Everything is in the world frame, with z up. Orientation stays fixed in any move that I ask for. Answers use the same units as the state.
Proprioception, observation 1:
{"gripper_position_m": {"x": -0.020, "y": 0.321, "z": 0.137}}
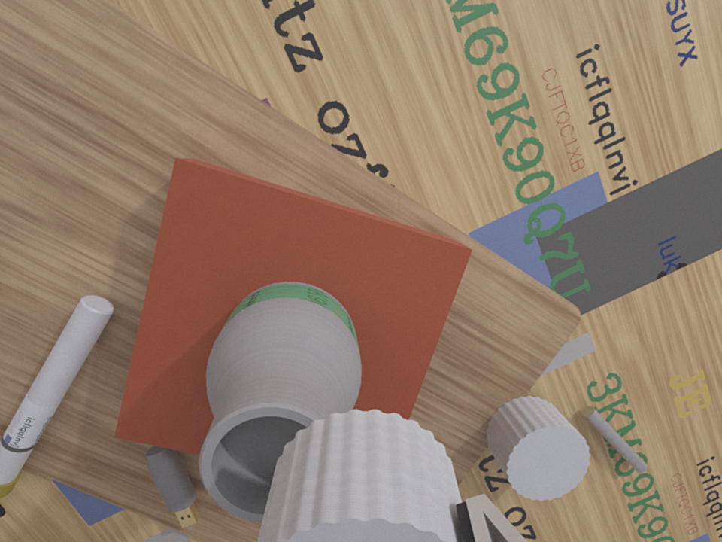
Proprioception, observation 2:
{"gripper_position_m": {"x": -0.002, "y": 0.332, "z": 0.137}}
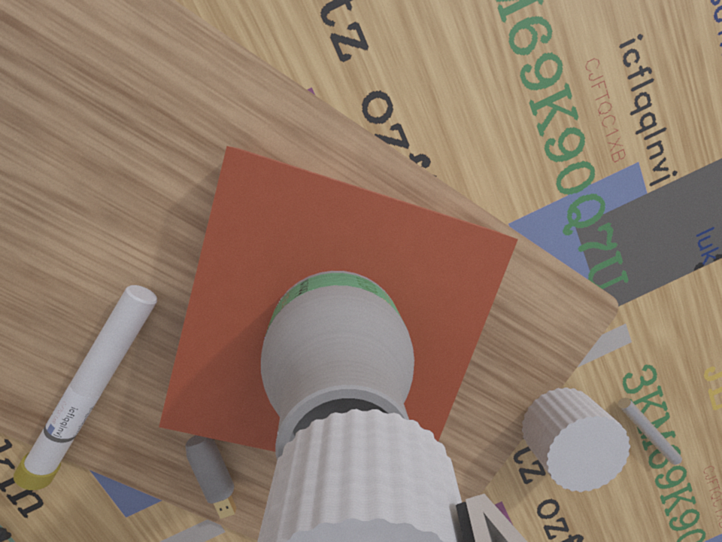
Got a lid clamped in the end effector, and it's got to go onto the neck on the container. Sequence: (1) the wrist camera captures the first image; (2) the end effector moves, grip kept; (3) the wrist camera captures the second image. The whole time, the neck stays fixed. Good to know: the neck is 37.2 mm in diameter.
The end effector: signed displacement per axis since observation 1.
{"x": 0.018, "y": 0.011, "z": 0.000}
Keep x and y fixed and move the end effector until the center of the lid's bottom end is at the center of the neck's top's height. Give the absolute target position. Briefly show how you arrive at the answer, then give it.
Now at {"x": -0.002, "y": 0.332, "z": 0.137}
Move by {"x": 0.000, "y": 0.000, "z": -0.010}
x: -0.002 + 0.000 = -0.002
y: 0.332 + 0.000 = 0.332
z: 0.137 - 0.010 = 0.127
So: {"x": -0.002, "y": 0.332, "z": 0.127}
